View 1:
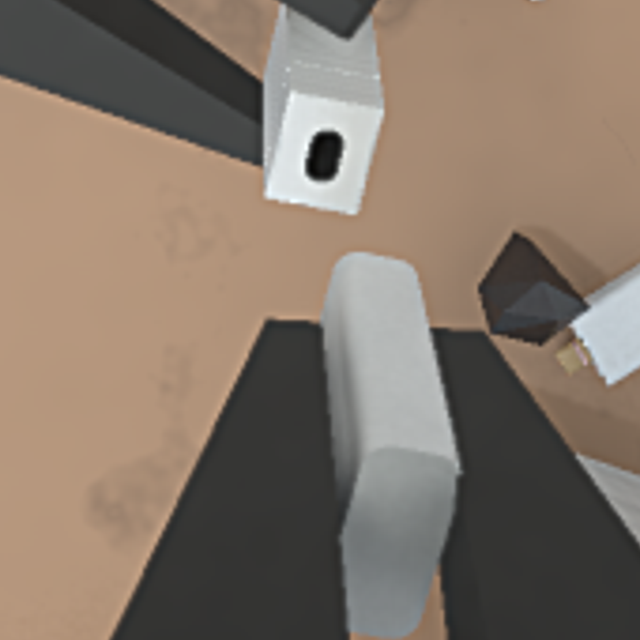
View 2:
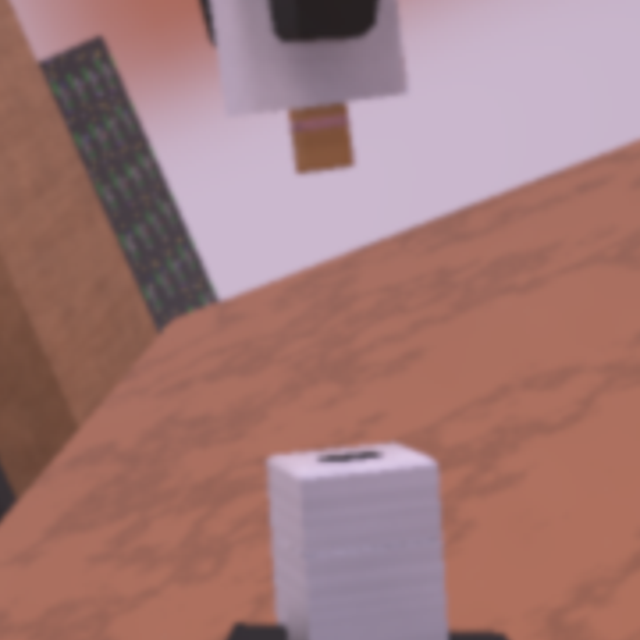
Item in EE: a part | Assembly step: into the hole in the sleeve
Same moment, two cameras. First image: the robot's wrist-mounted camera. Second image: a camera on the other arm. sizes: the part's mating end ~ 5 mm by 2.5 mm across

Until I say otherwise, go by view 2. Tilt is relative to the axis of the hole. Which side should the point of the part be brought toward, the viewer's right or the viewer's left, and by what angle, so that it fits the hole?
The viewer's left, 3.9°
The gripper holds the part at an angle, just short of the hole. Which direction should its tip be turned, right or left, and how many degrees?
Left, 3.9 degrees
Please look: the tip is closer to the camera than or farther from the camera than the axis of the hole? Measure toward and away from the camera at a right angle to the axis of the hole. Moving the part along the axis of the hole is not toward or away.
farther
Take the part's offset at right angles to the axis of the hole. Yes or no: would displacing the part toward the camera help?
Yes
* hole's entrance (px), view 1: [324, 156]
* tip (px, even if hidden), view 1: [353, 302]
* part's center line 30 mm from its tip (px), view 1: [389, 534]
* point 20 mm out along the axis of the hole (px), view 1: [333, 277]
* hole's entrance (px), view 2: [350, 457]
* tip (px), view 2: [325, 170]
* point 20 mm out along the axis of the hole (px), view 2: [335, 211]
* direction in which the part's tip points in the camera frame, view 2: [0.13, 0.99, 0.02]
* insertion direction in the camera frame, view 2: [0.06, 1.00, 0.01]
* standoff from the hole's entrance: 23.3 mm
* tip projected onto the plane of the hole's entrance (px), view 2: [342, 454]
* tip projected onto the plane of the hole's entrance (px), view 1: [340, 158]
